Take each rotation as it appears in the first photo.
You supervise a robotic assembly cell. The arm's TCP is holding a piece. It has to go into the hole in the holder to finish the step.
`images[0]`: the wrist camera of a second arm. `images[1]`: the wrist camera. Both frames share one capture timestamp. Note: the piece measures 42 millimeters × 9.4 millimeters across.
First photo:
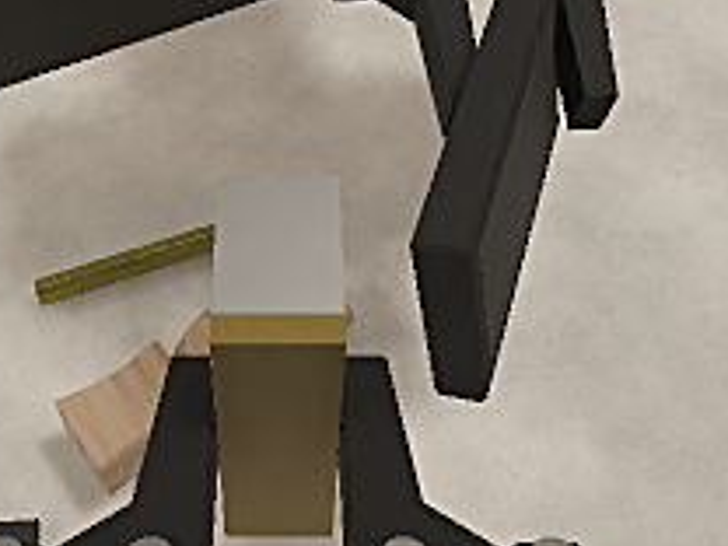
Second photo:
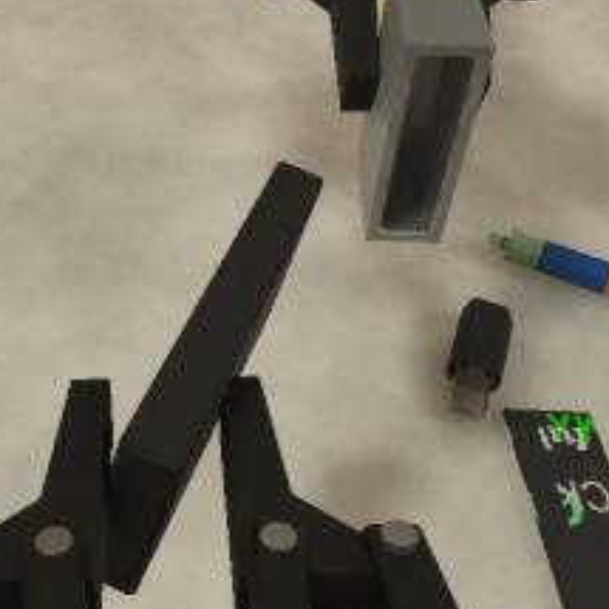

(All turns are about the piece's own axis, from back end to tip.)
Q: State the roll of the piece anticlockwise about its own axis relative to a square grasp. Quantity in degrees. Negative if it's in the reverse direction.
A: 11.9
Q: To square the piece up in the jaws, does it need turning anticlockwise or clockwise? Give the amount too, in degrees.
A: 11.9 degrees clockwise
